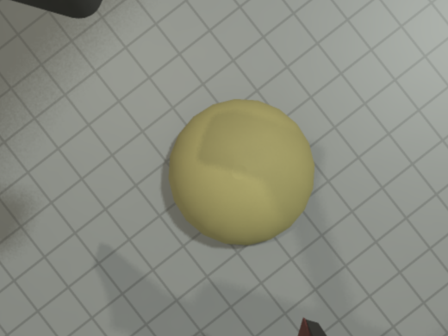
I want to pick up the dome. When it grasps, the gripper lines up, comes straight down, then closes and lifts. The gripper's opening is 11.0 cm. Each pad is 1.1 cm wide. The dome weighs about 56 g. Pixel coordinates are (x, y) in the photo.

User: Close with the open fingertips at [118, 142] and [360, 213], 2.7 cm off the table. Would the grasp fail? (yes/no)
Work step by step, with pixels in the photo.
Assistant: Way in: clear.
The fingers overlap it by 0.8 cm from their tips.
They meet a corner or a slope.
That's too steep for friction to hold.
Answer: yes
